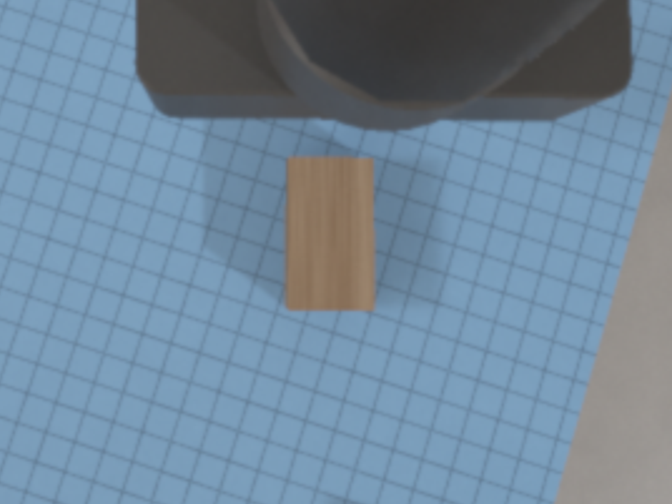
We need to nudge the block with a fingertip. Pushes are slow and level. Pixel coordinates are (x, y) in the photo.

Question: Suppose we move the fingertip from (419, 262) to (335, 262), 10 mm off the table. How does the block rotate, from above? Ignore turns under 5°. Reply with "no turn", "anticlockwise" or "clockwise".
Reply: clockwise
